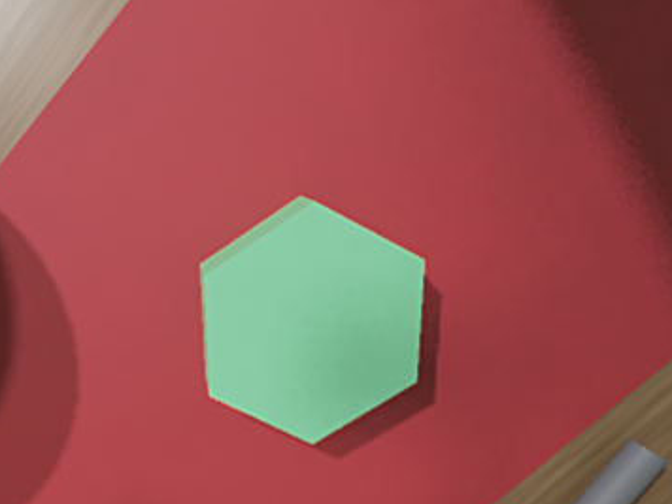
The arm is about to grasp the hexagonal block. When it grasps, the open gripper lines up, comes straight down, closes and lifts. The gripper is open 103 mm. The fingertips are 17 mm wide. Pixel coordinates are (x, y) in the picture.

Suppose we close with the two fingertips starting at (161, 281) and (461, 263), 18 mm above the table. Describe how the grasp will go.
It's held firmly, and lifts cleanly.
